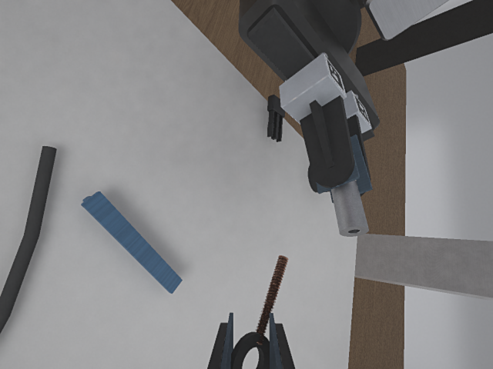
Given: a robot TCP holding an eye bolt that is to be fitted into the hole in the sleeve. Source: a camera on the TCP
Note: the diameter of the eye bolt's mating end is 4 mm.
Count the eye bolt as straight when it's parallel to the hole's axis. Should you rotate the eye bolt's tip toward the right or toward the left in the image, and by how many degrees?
Toward the left, 21°
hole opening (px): [353, 231]
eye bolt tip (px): [283, 257]
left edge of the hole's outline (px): [348, 232]
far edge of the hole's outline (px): [353, 233]
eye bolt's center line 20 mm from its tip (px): [266, 313]
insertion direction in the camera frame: [0.01, -0.85, 0.53]
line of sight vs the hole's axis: 70°
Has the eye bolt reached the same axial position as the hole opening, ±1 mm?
no
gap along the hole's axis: 9.9 mm
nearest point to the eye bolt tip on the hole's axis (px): [359, 257]
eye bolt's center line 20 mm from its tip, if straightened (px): [287, 317]
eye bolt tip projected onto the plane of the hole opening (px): [282, 232]
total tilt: 21°
